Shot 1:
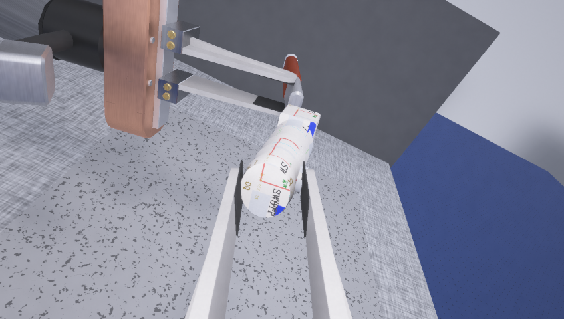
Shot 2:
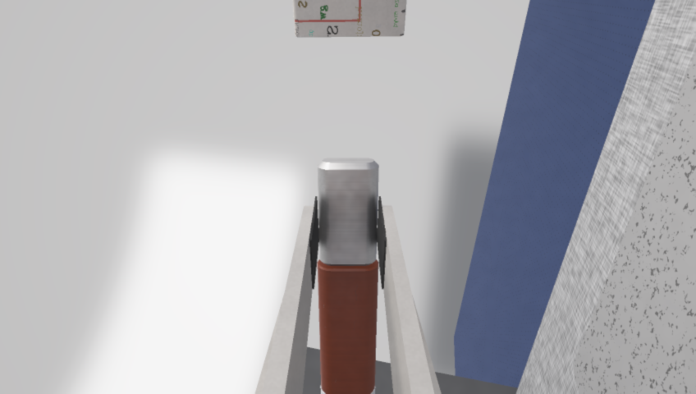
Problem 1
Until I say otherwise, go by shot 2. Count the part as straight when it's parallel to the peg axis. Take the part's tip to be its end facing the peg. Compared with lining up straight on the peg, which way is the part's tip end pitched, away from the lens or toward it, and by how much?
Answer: Away from the lens, 15.4°
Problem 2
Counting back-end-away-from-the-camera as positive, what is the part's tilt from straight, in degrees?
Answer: -15.4 degrees
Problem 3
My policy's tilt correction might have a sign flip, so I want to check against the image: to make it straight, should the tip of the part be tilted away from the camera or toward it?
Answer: The tip should be tilted toward the camera.
